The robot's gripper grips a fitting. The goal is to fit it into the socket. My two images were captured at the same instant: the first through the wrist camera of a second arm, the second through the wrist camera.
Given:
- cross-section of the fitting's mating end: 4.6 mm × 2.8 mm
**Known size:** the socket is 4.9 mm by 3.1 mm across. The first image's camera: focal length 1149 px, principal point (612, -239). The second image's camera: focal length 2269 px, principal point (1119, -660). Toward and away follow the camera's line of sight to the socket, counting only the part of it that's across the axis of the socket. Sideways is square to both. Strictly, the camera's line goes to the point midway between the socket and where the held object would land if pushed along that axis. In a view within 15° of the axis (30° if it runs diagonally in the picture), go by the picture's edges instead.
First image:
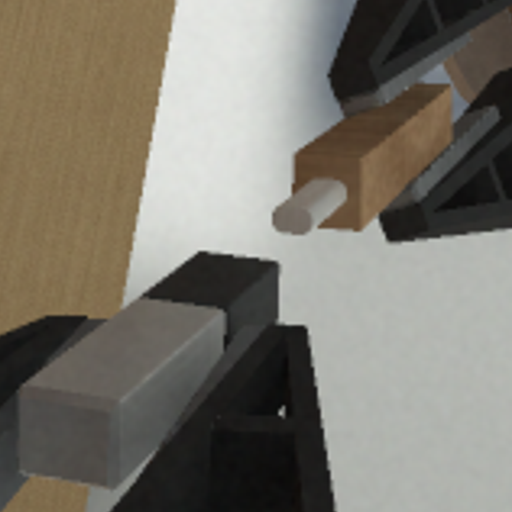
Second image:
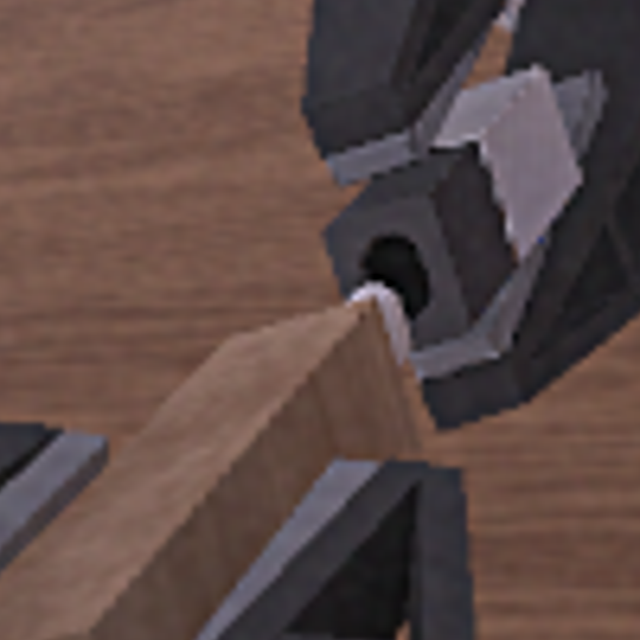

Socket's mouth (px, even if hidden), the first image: (236, 291)
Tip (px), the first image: (292, 220)
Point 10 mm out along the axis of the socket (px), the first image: (288, 246)
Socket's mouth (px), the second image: (396, 279)
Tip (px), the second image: (381, 327)
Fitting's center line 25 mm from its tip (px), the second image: (167, 584)
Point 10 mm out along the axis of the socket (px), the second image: (330, 357)
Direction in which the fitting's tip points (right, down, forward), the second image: [0.02, 0.01, 1.00]
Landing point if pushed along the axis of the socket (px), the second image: (440, 255)
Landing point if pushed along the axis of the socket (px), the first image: (243, 261)
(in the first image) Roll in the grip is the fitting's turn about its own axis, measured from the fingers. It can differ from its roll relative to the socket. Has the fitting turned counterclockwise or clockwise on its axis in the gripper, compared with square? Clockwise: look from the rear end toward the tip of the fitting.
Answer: Counterclockwise
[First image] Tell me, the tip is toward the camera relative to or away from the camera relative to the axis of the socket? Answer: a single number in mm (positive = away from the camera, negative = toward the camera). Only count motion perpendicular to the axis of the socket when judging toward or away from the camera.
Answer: -2.3
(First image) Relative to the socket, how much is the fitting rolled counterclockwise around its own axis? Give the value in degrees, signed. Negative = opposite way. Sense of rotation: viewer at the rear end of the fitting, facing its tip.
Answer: -2
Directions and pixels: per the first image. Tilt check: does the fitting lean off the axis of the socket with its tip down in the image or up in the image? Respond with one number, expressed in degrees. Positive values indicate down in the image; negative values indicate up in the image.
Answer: 0
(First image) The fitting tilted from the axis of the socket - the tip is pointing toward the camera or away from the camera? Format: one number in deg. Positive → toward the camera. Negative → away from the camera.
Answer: 0
